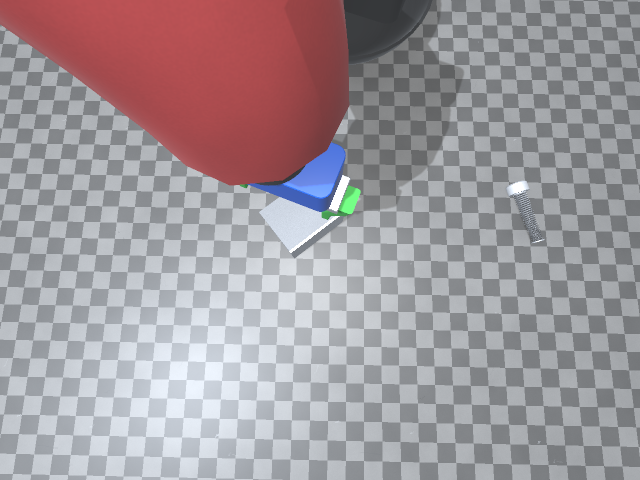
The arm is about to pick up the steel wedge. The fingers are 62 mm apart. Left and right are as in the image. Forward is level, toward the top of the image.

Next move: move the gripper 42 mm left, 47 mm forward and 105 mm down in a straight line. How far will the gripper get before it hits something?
About 60 mm
